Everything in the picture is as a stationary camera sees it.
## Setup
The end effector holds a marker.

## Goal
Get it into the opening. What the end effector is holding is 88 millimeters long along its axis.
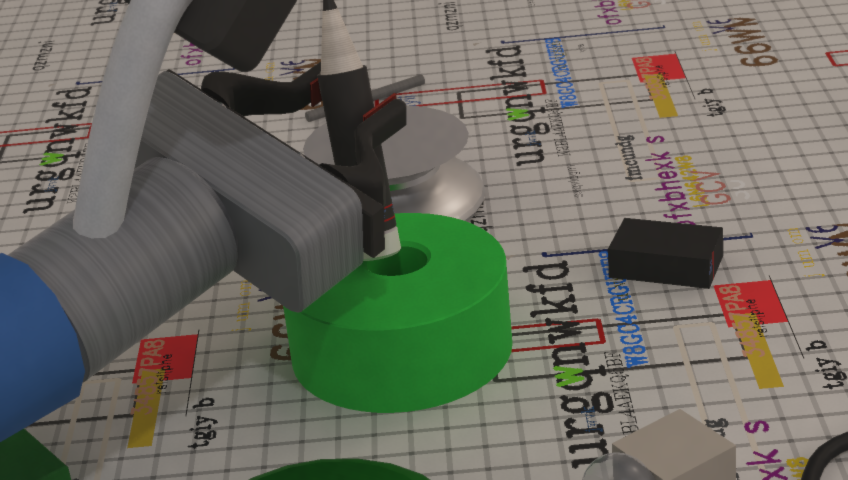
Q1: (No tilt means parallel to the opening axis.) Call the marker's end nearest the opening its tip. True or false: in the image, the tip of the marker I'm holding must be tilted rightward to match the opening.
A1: False
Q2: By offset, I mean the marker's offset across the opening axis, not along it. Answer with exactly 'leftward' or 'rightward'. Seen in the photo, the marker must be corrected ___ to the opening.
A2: rightward
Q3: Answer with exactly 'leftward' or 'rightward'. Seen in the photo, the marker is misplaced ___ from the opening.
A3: leftward
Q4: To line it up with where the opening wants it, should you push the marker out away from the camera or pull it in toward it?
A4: Push out
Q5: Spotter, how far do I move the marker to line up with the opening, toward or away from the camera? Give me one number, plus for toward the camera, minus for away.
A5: -1 mm
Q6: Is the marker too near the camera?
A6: Yes
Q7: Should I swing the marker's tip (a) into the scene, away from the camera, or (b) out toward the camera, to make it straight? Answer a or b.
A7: a
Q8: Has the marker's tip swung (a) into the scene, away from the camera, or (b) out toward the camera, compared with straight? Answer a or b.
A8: b
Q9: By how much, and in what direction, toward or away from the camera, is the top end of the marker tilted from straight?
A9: 18° away from the camera
